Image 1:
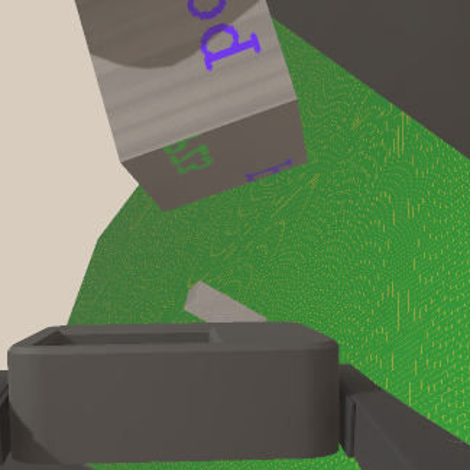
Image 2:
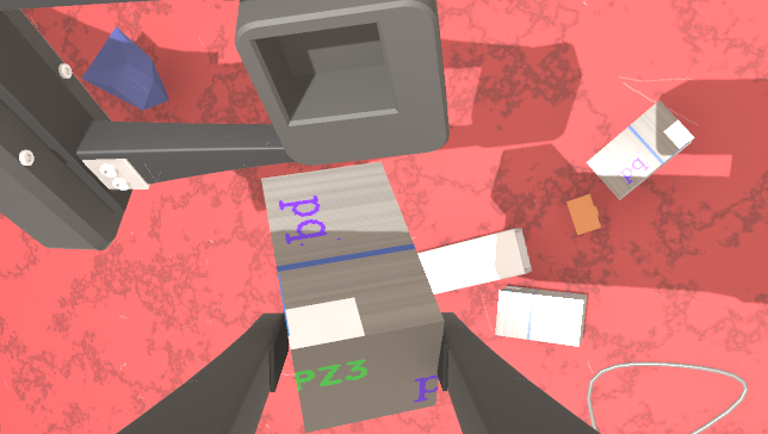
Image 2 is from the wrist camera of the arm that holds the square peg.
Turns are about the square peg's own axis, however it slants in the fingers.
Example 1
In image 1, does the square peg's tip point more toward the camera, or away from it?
Toward
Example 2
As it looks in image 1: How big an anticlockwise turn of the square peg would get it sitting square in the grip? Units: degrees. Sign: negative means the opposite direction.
+2
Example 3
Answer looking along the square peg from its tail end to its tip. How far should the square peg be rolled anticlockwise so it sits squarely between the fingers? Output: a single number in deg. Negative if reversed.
-2
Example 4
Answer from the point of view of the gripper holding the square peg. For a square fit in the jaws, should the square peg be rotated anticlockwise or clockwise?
Clockwise
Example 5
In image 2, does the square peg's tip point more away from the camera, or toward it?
Away
